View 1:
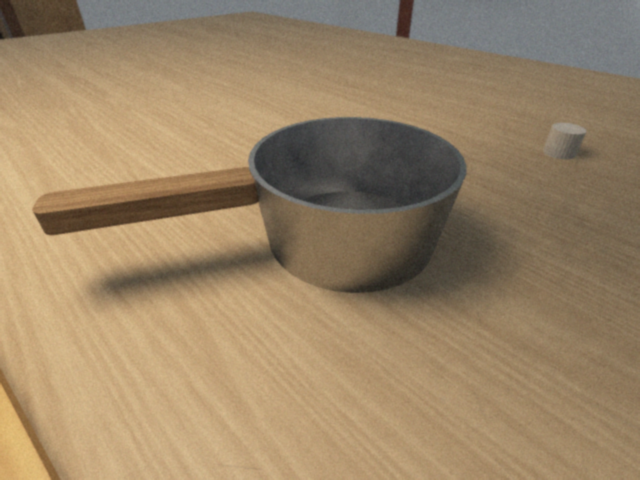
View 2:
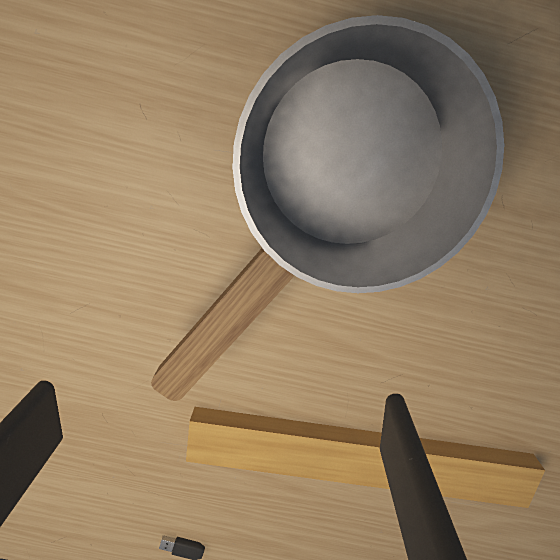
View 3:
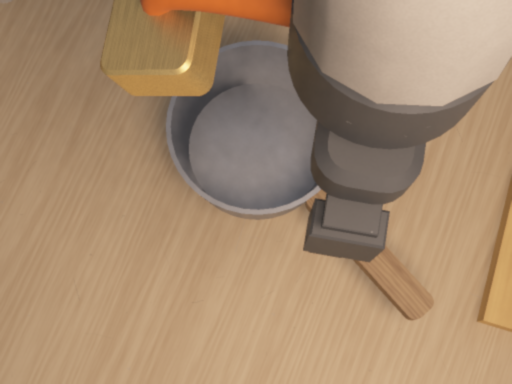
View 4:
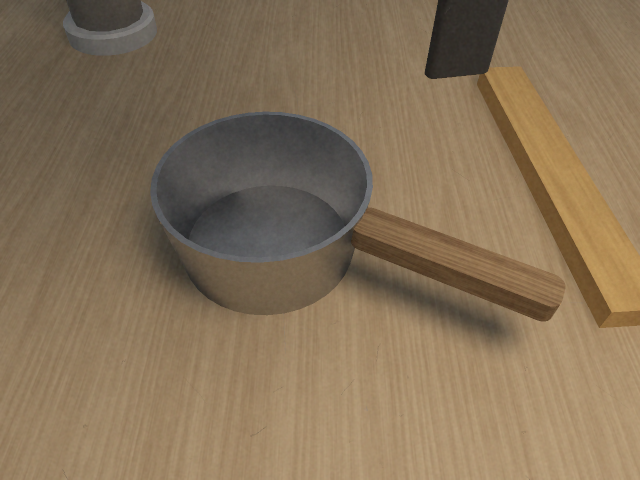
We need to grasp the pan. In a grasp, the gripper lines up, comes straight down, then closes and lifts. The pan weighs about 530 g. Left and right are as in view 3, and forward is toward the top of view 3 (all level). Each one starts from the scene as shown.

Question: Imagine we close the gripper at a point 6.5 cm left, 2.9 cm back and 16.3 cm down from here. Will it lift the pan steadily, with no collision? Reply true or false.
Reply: true

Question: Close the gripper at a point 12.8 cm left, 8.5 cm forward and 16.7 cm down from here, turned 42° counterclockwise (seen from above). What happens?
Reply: A finger hits the pan on the way in.

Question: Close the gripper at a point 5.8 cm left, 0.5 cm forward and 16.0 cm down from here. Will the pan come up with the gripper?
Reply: Yes

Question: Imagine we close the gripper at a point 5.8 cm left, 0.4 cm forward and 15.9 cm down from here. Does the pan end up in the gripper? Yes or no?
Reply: Yes

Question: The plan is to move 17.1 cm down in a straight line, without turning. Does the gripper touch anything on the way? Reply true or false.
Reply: true

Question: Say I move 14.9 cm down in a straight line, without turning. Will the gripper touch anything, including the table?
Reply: Yes

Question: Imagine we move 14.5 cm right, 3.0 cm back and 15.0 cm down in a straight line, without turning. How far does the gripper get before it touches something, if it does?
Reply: All the way

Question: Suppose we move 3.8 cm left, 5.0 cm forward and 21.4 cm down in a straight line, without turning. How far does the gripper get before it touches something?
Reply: About 18.1 cm
